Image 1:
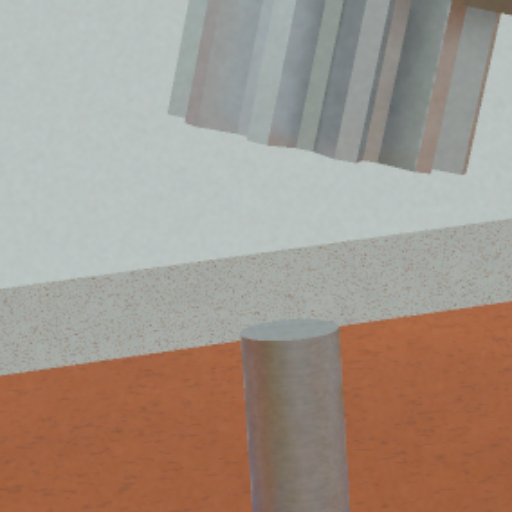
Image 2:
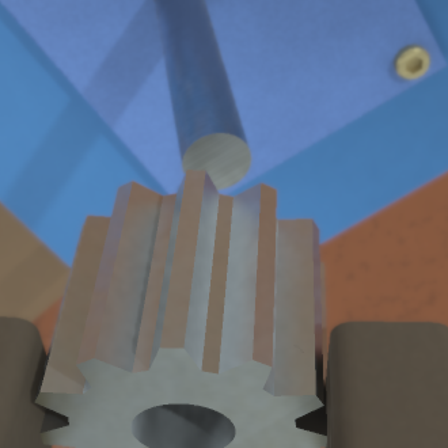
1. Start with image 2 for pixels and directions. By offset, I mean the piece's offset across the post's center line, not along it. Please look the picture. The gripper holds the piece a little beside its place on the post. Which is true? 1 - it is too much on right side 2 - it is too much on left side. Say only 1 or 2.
2
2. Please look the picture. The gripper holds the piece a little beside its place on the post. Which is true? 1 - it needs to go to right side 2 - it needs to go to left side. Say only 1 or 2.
1
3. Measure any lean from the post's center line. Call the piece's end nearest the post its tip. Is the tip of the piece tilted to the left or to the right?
The tip is tilted to the right.
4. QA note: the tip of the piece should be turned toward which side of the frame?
Left
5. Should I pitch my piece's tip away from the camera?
Yes.
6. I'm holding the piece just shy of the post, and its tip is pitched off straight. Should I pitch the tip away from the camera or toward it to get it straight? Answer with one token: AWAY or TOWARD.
AWAY
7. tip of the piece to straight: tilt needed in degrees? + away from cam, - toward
+8°
